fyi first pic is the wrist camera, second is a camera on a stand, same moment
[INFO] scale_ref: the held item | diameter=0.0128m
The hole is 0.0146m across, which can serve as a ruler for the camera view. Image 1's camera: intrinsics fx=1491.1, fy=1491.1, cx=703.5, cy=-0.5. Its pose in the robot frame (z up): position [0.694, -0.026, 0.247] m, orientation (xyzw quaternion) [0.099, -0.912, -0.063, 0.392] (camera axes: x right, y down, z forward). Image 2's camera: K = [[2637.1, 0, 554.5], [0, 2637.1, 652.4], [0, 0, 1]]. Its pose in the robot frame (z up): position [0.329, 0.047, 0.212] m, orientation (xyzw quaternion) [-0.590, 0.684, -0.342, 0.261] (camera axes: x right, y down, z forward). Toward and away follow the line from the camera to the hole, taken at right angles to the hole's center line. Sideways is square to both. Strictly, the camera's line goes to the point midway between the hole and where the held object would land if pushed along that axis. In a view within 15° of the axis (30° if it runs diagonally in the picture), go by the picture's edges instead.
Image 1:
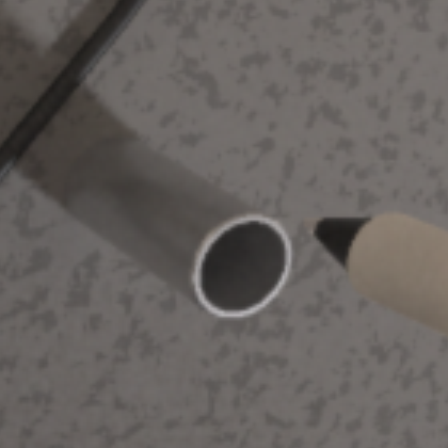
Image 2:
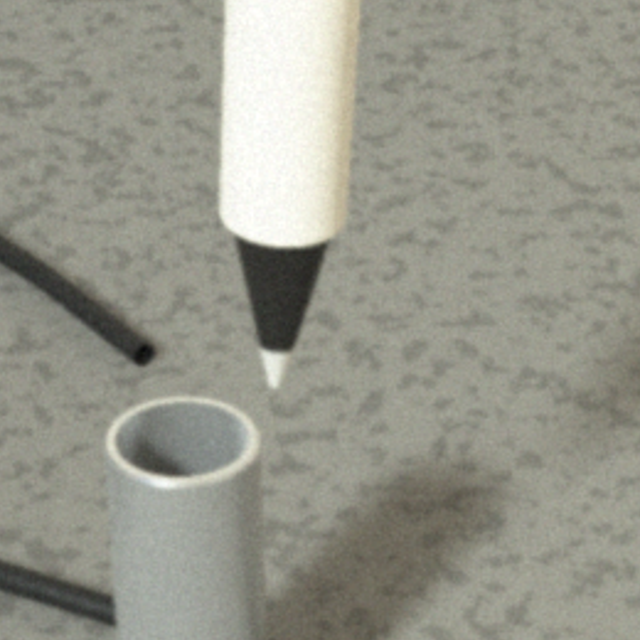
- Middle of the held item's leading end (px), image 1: (306, 221)
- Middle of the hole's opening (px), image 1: (243, 266)
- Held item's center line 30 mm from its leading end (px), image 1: (424, 272)
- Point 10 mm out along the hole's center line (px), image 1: (276, 287)
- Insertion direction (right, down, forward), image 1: [-0.70, -0.19, 0.68]
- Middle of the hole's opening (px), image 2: (182, 438)
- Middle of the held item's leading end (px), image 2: (275, 384)
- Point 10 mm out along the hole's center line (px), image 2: (178, 361)
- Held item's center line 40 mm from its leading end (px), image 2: (291, 40)
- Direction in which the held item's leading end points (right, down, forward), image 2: [-0.11, 0.77, 0.63]
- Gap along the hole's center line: 8.6 mm
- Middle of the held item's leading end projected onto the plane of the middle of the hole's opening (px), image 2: (276, 451)
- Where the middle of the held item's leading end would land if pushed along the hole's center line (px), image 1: (277, 205)

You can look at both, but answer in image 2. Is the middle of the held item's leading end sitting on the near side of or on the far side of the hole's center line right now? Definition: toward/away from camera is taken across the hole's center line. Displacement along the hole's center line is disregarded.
Near side

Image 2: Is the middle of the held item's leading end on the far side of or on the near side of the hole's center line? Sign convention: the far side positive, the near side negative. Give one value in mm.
-3.0

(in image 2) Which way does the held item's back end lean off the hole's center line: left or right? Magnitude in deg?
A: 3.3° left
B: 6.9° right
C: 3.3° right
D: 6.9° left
C

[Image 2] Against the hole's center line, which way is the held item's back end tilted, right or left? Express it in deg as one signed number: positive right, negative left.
+3.3

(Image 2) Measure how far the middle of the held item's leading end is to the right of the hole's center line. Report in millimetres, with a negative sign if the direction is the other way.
+10.2

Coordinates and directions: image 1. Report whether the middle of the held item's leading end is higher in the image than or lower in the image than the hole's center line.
Higher

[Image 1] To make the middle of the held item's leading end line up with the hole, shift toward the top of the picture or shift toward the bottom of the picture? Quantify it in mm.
Down, 10.5 mm
